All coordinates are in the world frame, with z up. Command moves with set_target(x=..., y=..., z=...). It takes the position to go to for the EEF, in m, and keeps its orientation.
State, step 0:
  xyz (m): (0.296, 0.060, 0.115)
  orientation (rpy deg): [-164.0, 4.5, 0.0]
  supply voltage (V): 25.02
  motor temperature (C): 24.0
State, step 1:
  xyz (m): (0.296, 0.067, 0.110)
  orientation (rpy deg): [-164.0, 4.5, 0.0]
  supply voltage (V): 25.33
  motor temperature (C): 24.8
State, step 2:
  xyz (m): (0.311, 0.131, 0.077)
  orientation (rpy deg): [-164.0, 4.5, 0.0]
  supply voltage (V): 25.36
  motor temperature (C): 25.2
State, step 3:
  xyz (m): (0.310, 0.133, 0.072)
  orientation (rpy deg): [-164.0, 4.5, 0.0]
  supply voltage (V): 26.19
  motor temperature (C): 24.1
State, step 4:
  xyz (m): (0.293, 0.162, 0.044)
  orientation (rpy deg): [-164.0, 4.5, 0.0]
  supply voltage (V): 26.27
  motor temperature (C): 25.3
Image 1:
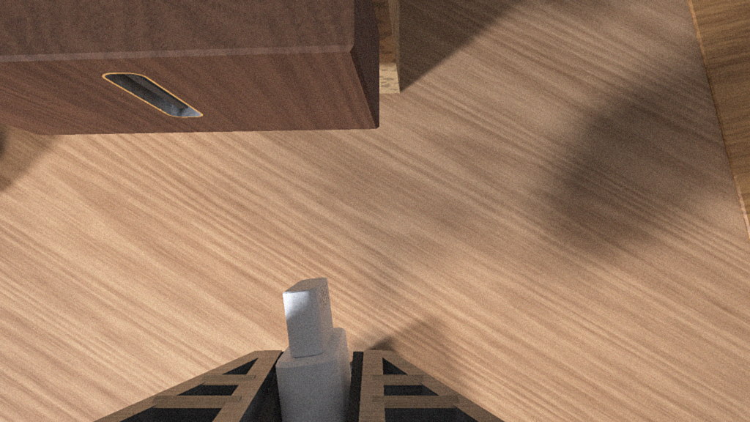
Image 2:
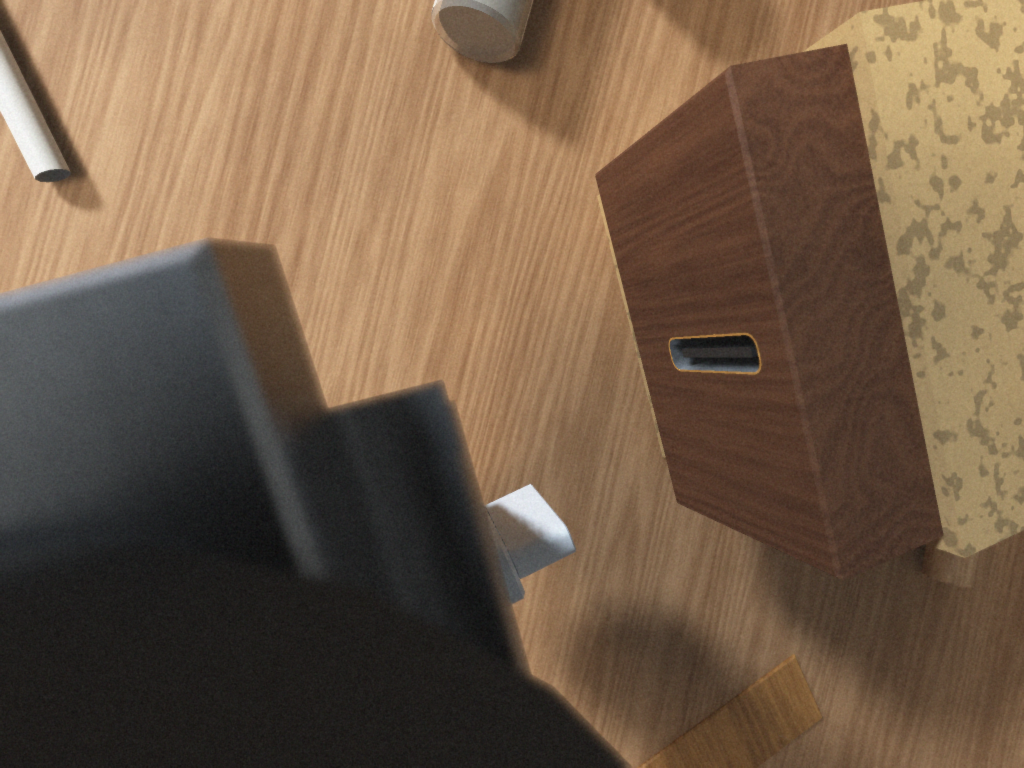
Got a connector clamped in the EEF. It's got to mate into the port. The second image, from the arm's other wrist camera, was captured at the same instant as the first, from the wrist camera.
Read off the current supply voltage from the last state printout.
26.27 V
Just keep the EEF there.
set_target(x=0.293, y=0.162, z=0.044)
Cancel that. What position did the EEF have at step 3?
(0.310, 0.133, 0.072)
